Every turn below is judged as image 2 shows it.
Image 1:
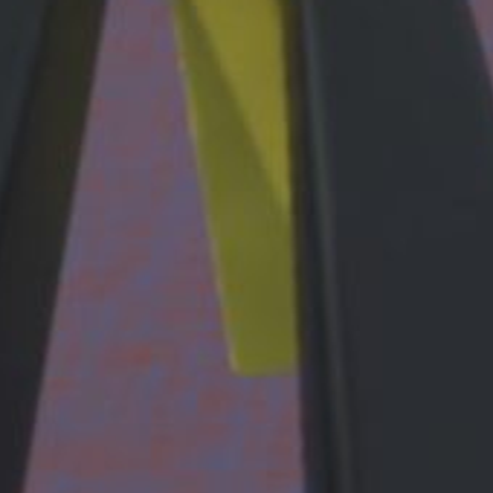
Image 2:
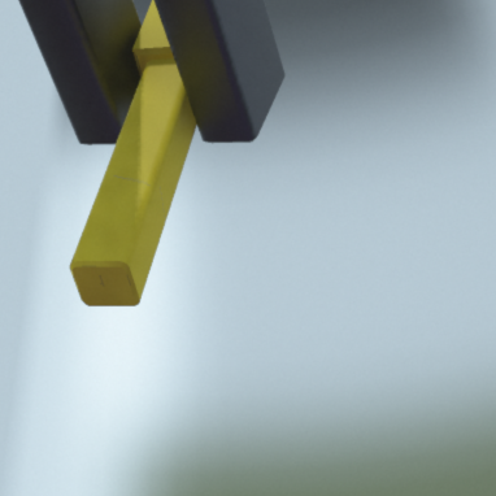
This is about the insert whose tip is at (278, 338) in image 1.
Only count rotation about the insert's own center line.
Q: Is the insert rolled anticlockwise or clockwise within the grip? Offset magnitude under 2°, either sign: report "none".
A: clockwise

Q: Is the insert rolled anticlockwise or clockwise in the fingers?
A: clockwise
